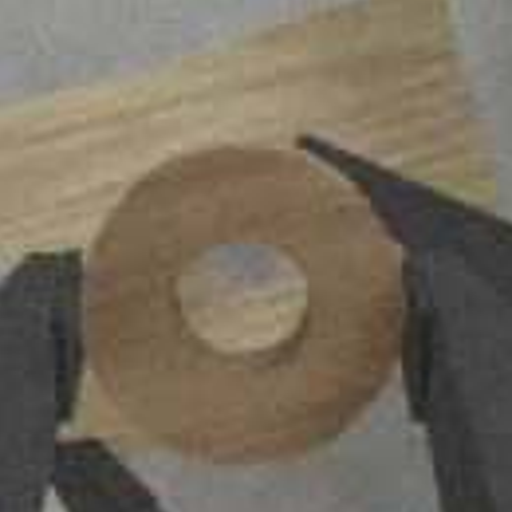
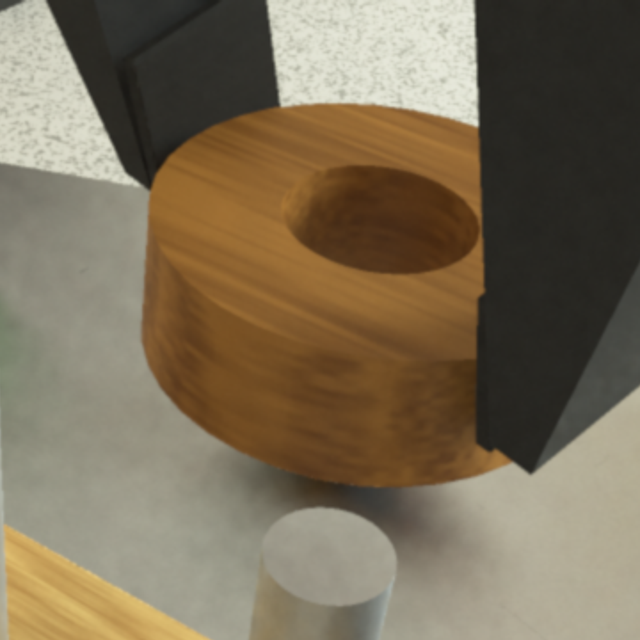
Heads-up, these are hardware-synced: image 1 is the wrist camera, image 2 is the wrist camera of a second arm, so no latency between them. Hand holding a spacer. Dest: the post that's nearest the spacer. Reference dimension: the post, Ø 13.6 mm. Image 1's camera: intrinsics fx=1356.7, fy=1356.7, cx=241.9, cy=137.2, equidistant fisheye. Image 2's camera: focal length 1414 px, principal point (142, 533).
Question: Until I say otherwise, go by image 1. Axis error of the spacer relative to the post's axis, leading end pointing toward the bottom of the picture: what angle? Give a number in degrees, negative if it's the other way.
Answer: 0.8
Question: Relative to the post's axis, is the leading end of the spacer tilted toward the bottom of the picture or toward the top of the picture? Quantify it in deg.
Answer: 0.8° down
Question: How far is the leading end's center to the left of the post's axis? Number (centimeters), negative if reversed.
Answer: 0.02
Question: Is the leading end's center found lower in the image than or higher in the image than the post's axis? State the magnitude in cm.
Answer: 0.17 cm lower
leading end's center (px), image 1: (242, 289)
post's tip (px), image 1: (244, 238)
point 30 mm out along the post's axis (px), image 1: (244, 280)
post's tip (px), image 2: (329, 555)
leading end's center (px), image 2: (355, 342)
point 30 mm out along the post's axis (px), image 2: (376, 313)
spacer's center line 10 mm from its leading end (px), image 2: (375, 243)
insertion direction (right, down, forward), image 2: [-0.04, 0.70, 0.71]
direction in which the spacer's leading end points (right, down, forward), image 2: [-0.05, 0.71, 0.71]
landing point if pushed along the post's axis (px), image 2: (315, 561)
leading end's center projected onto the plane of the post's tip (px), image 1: (242, 250)
